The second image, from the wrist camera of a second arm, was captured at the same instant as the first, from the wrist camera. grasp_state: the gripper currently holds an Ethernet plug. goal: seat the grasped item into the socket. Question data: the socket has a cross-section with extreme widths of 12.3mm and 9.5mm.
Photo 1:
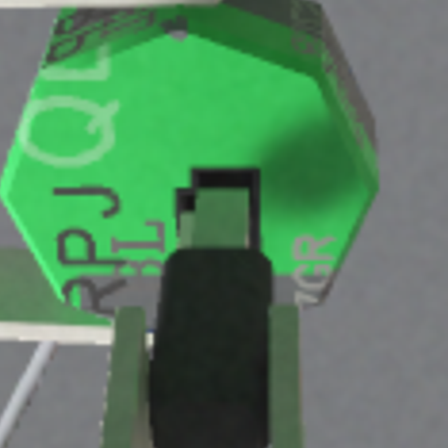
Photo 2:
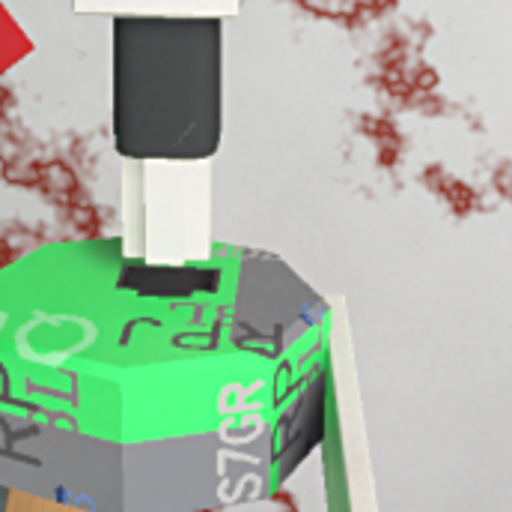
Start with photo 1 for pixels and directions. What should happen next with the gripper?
It's lined up and straight, so guide it straight in.
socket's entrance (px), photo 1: (226, 212)
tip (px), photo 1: (224, 228)
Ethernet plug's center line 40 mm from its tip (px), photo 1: (208, 416)
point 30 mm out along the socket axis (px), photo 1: (215, 344)
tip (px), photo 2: (168, 251)
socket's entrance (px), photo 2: (169, 278)
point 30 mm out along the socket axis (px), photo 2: (169, 65)
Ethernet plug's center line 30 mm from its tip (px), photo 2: (168, 34)
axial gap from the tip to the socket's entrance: 4 mm
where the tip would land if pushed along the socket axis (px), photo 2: (168, 278)
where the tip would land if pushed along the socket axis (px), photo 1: (226, 212)
